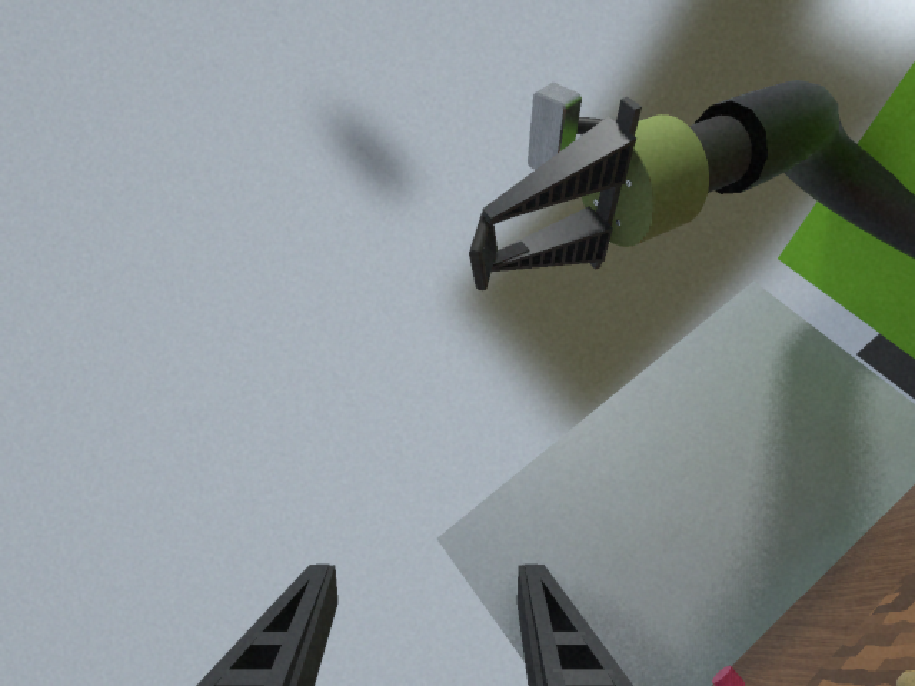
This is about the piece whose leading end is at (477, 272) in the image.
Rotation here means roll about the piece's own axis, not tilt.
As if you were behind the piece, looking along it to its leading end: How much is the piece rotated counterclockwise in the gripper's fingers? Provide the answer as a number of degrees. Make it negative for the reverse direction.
-8
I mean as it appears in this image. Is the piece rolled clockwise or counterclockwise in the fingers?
counterclockwise
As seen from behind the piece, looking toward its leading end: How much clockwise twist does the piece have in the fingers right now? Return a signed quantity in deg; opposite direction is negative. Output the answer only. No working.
8
